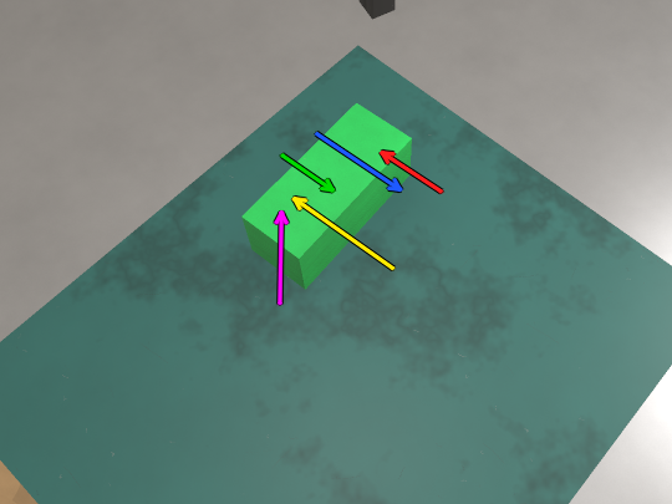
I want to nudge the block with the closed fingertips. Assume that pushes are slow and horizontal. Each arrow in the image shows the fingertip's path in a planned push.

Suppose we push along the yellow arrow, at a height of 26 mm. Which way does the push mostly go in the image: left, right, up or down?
left

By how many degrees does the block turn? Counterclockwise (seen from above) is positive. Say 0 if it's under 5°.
-45
